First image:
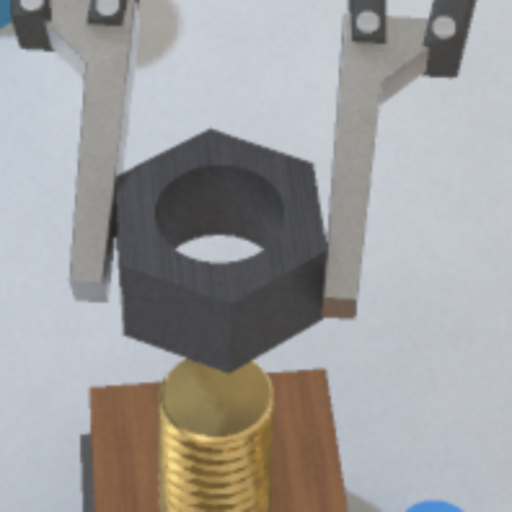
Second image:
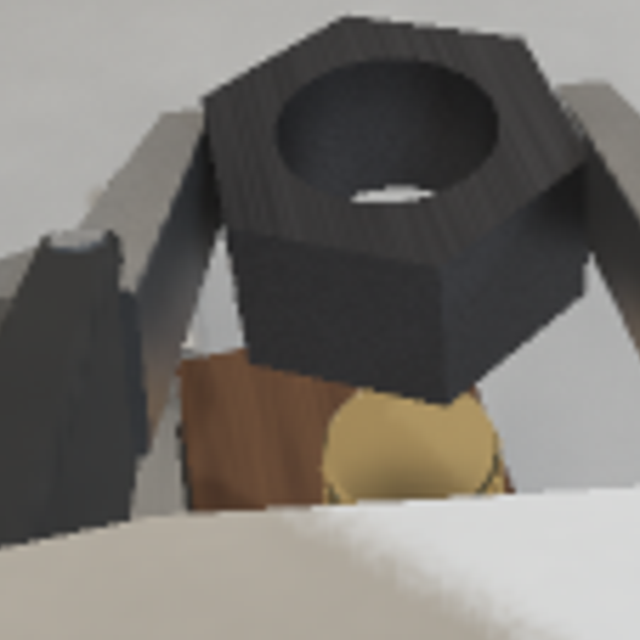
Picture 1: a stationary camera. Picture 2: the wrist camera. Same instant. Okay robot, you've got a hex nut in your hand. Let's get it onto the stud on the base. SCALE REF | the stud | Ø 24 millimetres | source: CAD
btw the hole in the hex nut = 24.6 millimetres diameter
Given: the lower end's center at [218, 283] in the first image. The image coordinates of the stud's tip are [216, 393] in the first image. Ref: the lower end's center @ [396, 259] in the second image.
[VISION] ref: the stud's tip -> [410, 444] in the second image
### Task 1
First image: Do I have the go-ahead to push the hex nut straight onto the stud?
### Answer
Yes. It's lined up and straight, so push it straight on.
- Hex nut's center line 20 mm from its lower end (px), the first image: [219, 214]
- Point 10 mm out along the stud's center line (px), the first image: [217, 361]
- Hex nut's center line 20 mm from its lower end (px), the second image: [386, 128]
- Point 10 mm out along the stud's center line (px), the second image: [406, 393]
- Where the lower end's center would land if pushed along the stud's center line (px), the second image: [410, 446]
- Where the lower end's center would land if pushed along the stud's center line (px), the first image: [217, 392]
